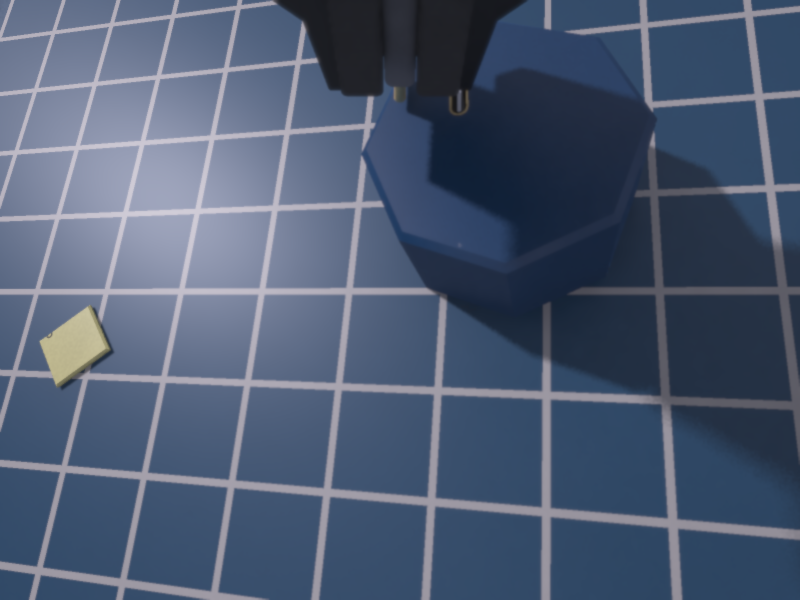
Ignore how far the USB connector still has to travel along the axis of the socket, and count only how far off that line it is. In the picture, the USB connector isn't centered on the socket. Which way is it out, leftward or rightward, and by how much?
Leftward, 11 mm
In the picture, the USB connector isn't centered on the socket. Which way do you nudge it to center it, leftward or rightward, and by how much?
Rightward, 11 mm
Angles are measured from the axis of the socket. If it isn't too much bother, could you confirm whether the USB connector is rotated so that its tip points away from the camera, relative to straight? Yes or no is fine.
Yes
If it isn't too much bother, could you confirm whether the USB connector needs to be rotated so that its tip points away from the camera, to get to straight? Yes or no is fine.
No
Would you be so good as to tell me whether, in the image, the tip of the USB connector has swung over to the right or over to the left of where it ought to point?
It has swung 12° over to the left.
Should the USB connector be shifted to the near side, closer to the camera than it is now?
Yes
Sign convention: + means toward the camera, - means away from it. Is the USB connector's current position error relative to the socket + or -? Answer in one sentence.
The error is -.
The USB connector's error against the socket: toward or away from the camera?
Away
